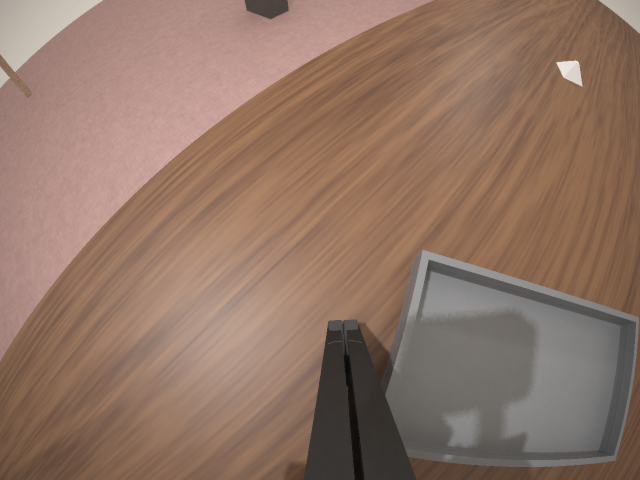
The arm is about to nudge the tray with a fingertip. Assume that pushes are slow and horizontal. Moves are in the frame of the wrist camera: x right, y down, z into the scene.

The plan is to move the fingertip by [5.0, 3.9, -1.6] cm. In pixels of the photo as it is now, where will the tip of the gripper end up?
[442, 411]

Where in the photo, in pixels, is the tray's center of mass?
[533, 378]

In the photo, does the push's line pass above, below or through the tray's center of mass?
Below it

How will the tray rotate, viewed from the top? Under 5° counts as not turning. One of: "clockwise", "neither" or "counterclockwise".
counterclockwise
